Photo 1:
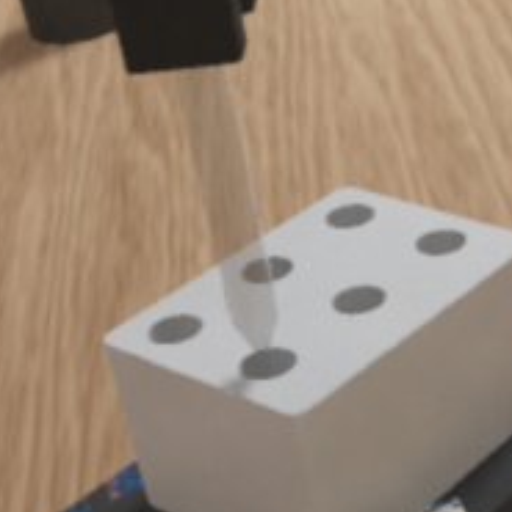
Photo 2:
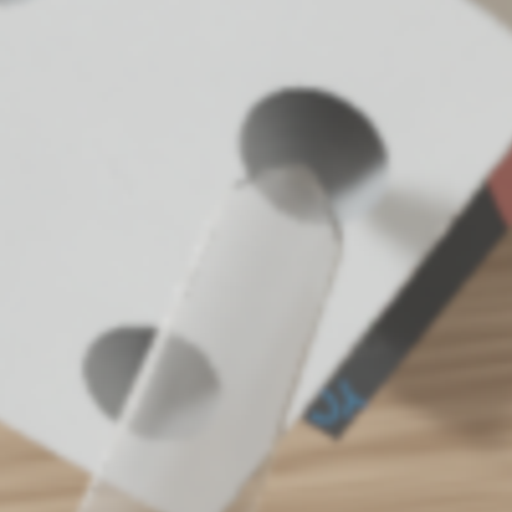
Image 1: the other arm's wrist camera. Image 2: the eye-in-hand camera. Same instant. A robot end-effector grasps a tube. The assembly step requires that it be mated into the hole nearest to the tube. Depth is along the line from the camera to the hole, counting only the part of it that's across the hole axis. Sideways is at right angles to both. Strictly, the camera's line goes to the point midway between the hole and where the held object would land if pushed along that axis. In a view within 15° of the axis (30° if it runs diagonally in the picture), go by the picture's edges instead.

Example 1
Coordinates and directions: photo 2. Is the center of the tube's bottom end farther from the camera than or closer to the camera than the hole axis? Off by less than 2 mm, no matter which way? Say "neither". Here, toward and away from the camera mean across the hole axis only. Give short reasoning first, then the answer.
Photo 2: tip at (300, 179), hole at (314, 157)
Photo 1: tip at (262, 352), hole at (267, 363)
Let g be the gap along the axis, d the offset away from photo 2's camera, and s the offset to the right in photo 2
s ≈ -0.4 mm
In photo 2 it looks 2.1 mm out along the axis: 0.5 g + 0.87 d = 2.1
In photo 1 it looks 2.7 mm out along the axis: 0.85 g + 0.34 d - 0.41 s = 2.7
Solving: g = 2.6 mm, d = 0.9 mm
Answer: neither
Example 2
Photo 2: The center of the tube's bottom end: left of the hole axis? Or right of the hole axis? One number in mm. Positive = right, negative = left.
-0.4
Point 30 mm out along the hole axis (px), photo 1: (240, 242)
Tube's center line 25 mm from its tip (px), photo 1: (240, 251)
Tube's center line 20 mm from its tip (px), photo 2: (251, 303)
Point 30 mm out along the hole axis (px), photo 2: (240, 350)
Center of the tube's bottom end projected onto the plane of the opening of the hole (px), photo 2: (305, 165)
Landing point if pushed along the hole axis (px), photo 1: (265, 361)
